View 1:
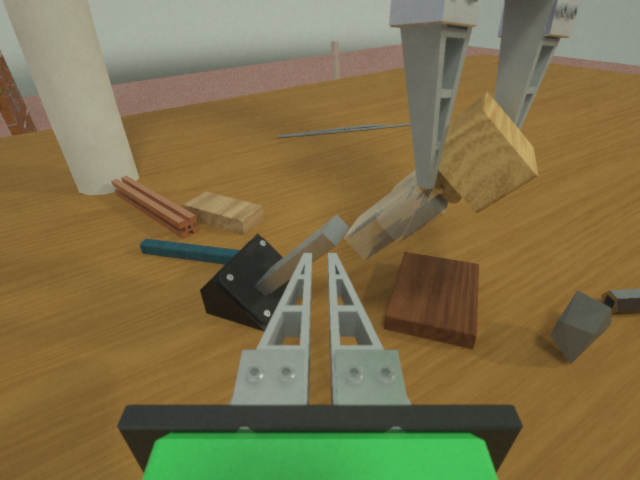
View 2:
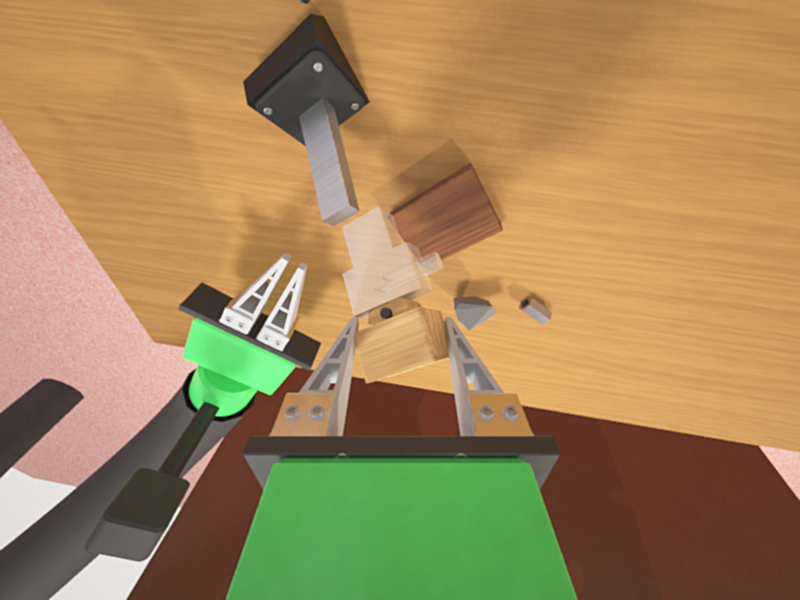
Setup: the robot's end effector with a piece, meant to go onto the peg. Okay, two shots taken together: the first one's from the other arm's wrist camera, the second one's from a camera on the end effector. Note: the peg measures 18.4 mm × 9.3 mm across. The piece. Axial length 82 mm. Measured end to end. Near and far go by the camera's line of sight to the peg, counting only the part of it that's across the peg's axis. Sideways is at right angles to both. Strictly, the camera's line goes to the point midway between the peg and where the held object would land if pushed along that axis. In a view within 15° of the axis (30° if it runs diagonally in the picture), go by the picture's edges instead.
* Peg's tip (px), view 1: (336, 229)
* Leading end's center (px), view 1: (361, 237)
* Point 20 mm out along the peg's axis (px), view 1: (363, 208)
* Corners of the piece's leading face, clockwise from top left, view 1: (358, 216), (378, 237), (364, 261), (342, 238)
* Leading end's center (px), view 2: (367, 221)
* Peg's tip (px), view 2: (341, 216)
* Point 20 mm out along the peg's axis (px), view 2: (349, 251)
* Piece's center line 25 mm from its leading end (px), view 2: (380, 263)
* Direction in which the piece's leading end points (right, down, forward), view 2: [-0.29, -0.93, 0.21]
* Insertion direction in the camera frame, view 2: [-0.25, -0.95, 0.19]
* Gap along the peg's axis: 2.2 mm
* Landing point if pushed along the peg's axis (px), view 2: (366, 217)
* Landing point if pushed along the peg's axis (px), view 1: (358, 239)
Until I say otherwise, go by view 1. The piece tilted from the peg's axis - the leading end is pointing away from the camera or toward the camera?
Toward
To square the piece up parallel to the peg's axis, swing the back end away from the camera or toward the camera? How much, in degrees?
3° toward
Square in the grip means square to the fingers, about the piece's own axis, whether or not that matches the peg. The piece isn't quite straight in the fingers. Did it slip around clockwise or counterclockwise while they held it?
It slipped around counterclockwise, 27 degrees.
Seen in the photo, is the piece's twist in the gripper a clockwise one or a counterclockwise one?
It's a counterclockwise twist.
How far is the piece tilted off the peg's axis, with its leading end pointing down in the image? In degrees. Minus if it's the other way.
0
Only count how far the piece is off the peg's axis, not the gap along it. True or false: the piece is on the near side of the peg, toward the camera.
False
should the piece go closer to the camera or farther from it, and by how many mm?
closer to the camera, 10.2 mm
